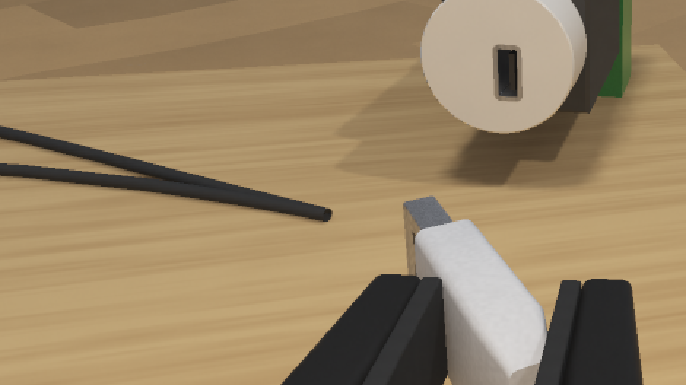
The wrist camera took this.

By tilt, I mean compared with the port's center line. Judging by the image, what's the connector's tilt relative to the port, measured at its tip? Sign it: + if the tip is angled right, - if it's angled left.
-36°

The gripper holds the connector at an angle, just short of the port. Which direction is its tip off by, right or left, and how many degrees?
Left, 36 degrees

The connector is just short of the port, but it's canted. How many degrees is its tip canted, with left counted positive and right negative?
+36°

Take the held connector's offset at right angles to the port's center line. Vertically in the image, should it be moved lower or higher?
Lower

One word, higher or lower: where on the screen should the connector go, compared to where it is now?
lower

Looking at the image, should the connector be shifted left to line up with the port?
Yes
